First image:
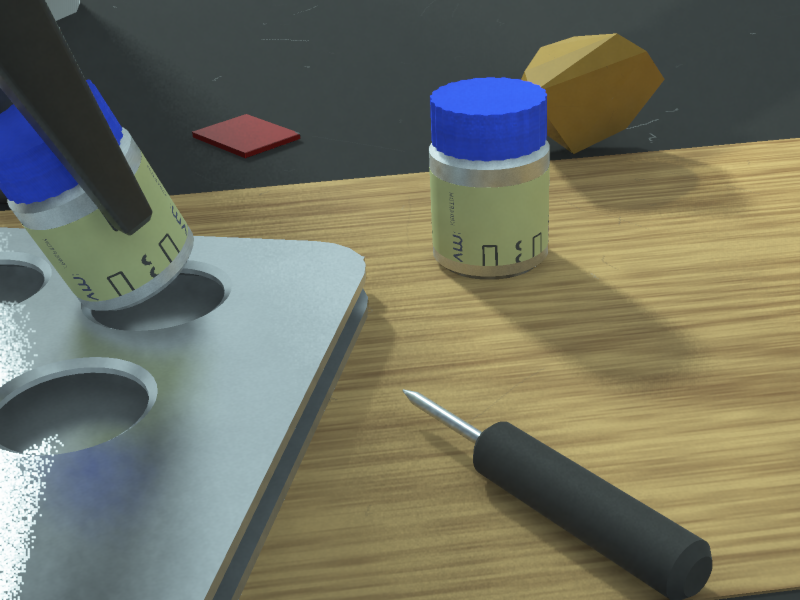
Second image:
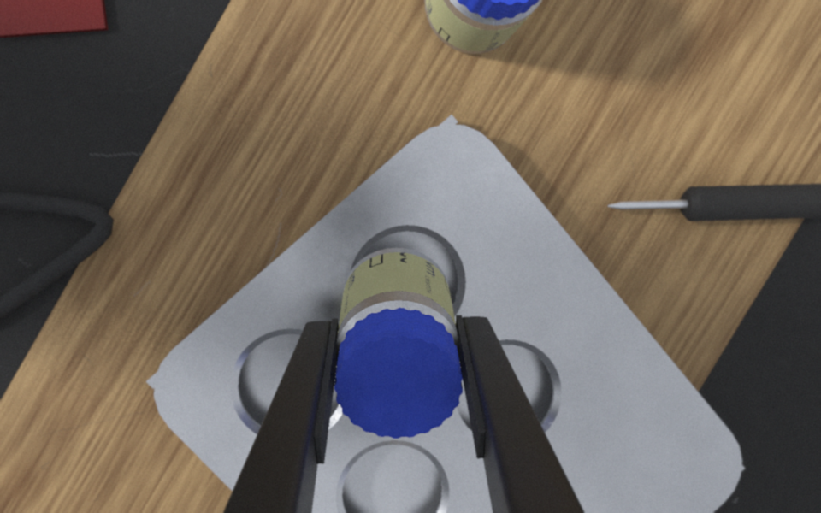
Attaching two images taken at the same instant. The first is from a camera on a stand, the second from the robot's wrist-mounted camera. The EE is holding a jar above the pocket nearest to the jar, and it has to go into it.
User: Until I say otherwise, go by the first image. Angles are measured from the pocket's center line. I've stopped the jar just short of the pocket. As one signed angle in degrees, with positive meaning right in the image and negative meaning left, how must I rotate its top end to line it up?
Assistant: 21°
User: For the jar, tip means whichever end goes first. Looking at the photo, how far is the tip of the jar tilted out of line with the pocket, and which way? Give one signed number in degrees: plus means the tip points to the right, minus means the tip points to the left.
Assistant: 21°
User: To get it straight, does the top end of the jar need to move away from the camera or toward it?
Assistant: Away
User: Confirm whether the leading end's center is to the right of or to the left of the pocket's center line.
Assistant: Left
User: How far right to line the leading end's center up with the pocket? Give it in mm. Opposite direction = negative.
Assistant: 3.2
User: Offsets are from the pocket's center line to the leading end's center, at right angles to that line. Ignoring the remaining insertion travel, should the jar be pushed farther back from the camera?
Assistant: No.
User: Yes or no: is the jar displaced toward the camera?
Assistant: No
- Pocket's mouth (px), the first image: [157, 293]
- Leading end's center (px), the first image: [139, 271]
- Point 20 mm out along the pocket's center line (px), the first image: [144, 218]
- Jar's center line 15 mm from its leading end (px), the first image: [107, 224]
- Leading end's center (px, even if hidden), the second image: [396, 292]
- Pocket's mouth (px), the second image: [407, 283]
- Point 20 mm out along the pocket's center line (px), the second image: [414, 292]
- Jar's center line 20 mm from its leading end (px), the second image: [397, 328]
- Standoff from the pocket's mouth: 5.2 mm
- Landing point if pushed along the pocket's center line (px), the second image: [395, 289]
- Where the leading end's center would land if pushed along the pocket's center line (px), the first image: [143, 290]
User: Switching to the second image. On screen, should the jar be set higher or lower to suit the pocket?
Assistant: higher
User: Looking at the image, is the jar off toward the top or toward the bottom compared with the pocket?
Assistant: It's off toward the bottom of the image.
